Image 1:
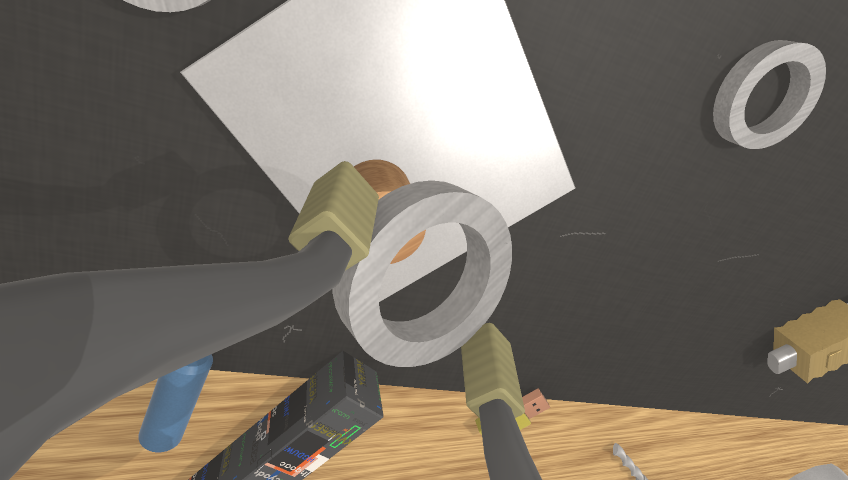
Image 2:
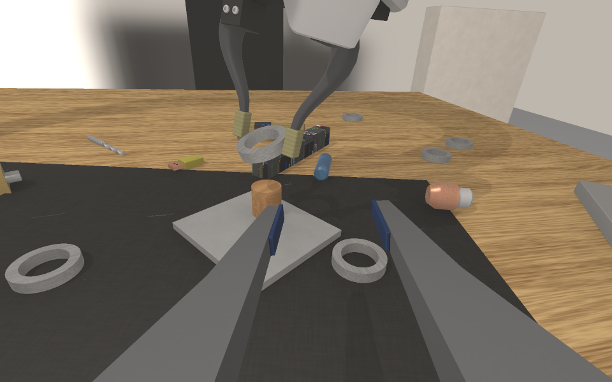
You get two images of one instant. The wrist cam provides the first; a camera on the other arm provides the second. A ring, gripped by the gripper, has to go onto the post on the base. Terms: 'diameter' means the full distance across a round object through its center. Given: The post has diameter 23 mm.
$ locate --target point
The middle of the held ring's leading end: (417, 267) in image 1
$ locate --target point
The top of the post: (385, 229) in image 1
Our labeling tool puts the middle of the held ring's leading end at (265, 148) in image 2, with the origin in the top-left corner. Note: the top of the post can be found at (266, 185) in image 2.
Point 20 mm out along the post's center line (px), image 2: (265, 161)
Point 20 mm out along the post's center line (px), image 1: (396, 270)
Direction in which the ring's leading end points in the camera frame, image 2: [0.25, 0.76, 0.60]
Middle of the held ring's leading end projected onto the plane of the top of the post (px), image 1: (392, 196)
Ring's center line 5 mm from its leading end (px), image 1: (430, 278)
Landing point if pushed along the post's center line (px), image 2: (266, 192)
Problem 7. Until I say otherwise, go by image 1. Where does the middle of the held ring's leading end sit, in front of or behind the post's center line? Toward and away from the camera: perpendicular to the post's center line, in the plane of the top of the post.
In front
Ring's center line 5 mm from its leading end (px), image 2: (262, 142)
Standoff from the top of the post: 33.9 mm
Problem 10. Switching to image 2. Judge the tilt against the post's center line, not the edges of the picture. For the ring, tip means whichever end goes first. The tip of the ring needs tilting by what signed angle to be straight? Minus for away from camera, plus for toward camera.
+9°
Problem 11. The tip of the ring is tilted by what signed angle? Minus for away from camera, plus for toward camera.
-9°
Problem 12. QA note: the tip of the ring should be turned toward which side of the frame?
Left
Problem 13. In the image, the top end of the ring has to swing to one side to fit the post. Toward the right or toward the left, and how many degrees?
Toward the right, 18°
